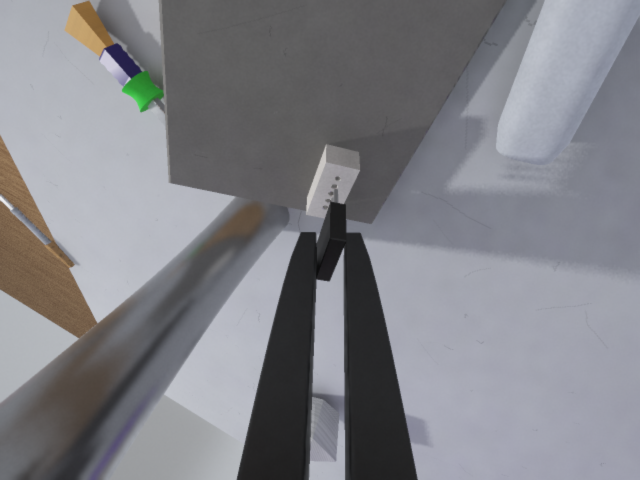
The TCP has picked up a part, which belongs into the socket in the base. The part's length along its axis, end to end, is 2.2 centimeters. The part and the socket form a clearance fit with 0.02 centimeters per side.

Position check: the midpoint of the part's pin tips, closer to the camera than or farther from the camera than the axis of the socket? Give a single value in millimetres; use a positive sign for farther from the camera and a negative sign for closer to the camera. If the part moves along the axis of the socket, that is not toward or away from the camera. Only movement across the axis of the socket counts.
-2

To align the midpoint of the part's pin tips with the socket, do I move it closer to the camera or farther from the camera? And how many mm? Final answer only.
2 mm farther

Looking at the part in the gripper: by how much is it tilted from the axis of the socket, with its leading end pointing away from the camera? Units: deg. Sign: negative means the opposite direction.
5

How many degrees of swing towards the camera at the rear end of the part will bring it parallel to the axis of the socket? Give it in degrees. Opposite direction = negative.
-5

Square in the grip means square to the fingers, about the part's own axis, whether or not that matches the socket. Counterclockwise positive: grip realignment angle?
+13°

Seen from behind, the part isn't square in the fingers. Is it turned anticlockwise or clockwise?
clockwise

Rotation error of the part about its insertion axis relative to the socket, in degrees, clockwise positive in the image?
-3

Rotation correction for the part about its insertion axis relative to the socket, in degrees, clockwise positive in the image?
+3
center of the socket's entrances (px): (331, 194)
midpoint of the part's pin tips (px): (330, 207)
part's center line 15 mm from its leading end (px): (330, 242)
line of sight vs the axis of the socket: 45°
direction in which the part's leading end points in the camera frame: [0.02, -0.73, 0.68]
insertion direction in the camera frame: [0.02, -0.79, 0.61]

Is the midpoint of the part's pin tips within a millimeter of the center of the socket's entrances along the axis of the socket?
no
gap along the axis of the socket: 8 mm
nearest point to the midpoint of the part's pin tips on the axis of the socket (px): (331, 211)
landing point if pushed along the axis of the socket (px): (330, 190)
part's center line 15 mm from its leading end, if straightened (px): (330, 245)
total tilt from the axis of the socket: 5°
